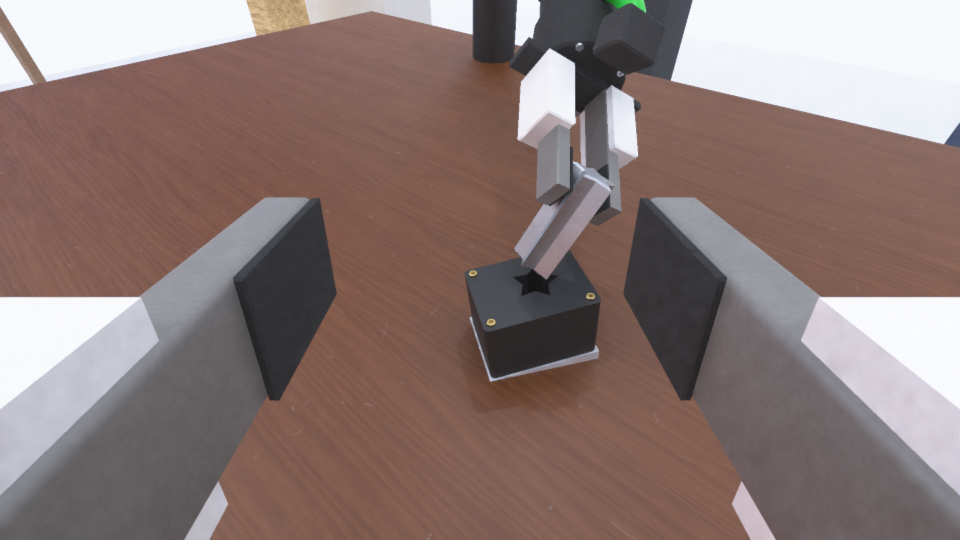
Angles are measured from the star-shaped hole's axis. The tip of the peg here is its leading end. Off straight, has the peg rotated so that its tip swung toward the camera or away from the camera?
Toward the camera

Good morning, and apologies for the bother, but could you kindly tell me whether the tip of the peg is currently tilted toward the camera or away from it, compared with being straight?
Toward

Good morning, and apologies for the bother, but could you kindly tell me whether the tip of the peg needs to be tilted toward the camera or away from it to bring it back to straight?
Away

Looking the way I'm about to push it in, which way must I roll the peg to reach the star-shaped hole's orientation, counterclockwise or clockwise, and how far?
Counterclockwise, 5°.

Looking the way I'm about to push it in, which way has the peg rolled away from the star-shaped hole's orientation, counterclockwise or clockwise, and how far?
Clockwise, 5°.

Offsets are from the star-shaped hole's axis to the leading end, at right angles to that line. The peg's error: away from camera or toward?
Away from the camera.

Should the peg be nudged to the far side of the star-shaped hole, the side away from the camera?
No

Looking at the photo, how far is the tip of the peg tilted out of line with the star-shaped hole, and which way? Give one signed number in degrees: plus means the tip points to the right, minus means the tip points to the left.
-33°

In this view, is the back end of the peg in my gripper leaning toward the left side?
No

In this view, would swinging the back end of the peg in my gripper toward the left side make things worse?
No

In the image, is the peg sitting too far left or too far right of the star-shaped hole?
Left

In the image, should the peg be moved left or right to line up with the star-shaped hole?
Right

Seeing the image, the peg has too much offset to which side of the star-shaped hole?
The left
